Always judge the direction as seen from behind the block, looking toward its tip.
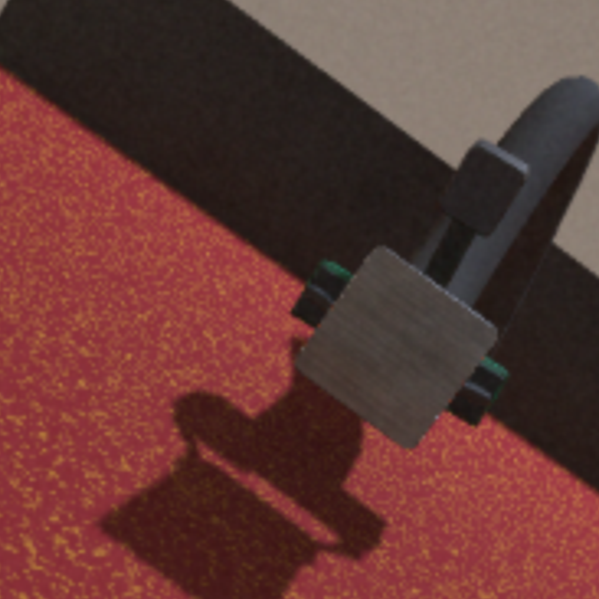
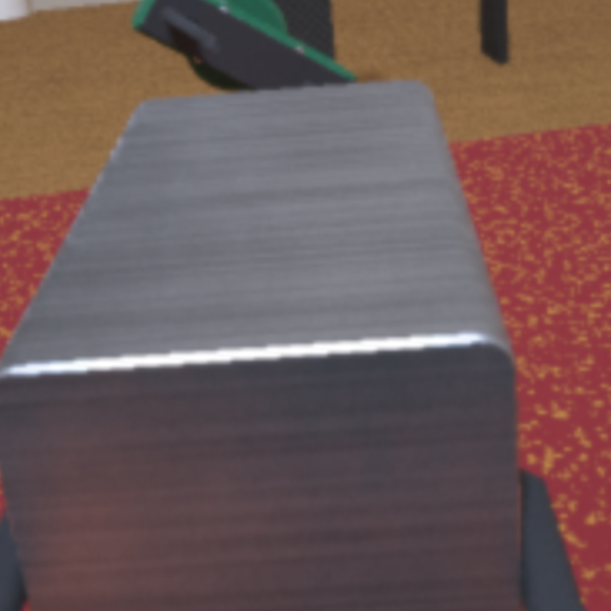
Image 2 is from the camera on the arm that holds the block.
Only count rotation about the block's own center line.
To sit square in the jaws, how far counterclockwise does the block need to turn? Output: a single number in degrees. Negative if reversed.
-5
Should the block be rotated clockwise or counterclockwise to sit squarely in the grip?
clockwise
